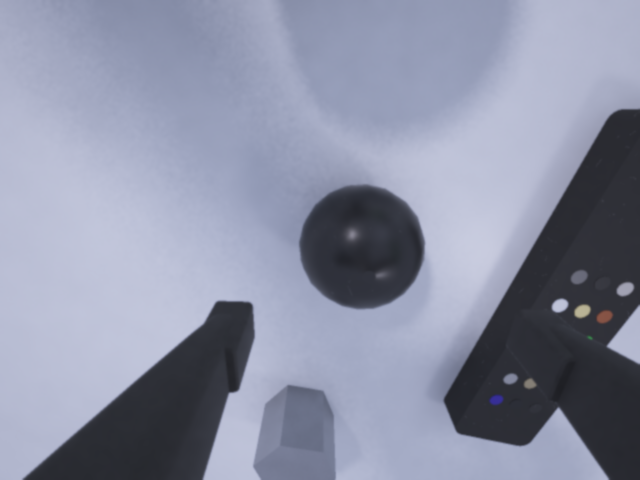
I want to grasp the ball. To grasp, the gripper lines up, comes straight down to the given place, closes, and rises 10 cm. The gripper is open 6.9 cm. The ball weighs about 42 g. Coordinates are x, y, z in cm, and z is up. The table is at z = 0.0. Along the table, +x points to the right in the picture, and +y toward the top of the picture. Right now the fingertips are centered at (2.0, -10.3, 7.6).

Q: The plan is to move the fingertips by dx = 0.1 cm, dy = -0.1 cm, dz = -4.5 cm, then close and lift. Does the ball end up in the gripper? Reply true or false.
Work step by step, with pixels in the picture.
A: Open fingertips: (280, 253) and (450, 258)
Their height above the table: 3.1 cm
Way in: clear.
The fingers overlap it by 2.0 cm from their tips.
Width at the pads: 4.9 cm
Once gripped, the pads press on it about 10° from head-on.
Weight: about 42 g
Center of mass: (360, 246), 0.2 cm horizontally from the middle of where it's gripped
The pads can hold that.
Answer: true

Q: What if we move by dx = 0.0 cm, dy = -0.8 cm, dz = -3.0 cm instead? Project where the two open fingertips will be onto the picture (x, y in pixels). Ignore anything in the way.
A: (272, 287) and (459, 292)

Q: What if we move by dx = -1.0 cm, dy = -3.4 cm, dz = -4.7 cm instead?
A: (259, 316) and (412, 320)

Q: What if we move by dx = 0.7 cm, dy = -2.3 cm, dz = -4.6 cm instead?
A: (296, 298) and (455, 303)
